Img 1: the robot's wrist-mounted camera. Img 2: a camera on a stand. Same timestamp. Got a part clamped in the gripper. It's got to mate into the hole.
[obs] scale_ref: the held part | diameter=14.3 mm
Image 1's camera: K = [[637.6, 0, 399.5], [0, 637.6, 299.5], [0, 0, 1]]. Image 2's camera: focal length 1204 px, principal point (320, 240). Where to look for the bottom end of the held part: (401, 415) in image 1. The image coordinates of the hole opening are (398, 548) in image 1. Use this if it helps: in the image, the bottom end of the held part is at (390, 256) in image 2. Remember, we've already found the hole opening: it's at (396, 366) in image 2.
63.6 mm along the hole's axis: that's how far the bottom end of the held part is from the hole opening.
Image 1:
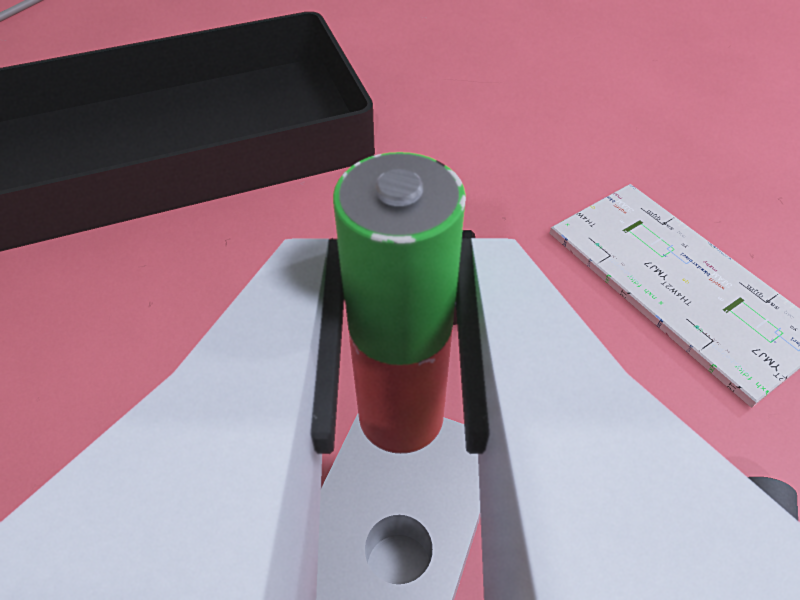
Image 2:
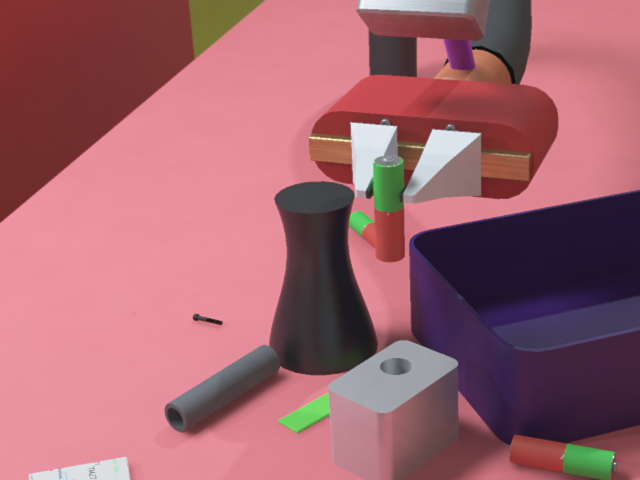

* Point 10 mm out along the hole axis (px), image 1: (398, 534)
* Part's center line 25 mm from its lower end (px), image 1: (400, 328)
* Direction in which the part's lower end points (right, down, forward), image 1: [0.01, 0.62, 0.78]
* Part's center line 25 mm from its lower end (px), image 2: (389, 209)
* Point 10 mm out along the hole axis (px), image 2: (395, 349)
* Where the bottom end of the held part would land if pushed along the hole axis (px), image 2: (393, 368)
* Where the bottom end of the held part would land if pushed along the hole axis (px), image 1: (400, 537)
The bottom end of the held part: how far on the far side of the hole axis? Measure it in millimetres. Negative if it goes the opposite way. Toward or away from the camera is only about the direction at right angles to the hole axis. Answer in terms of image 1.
3
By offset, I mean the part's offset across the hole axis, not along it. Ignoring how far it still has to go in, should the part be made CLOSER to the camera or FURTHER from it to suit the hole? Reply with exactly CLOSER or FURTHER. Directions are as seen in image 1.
CLOSER
